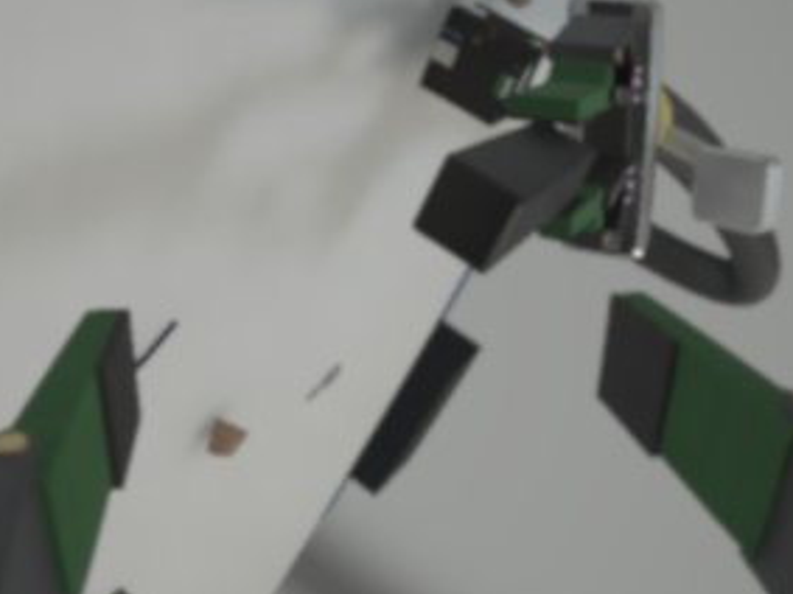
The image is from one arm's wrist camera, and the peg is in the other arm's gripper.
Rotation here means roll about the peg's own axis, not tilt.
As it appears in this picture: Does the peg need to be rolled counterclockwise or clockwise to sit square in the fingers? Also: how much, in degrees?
Counterclockwise, 25 degrees
